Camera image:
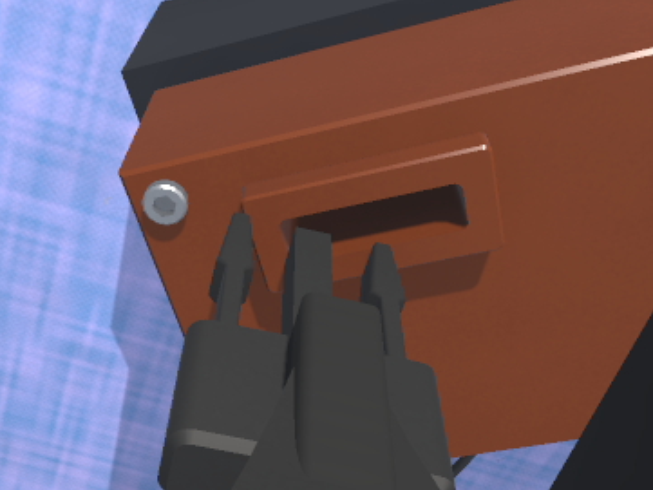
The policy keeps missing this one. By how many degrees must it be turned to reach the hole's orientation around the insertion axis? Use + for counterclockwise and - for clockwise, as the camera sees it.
28°
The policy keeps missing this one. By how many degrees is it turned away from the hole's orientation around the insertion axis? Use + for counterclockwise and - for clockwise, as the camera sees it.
-28°
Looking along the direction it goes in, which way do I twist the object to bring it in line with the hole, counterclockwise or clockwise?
Twist it 28° counterclockwise.
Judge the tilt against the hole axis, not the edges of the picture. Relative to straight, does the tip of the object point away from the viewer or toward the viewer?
toward
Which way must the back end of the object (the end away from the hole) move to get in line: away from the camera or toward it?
Toward it
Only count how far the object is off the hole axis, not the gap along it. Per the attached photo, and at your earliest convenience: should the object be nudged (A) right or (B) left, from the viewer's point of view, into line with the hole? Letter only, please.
A
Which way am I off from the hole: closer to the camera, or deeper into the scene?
Deeper into the scene.
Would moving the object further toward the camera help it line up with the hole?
Yes
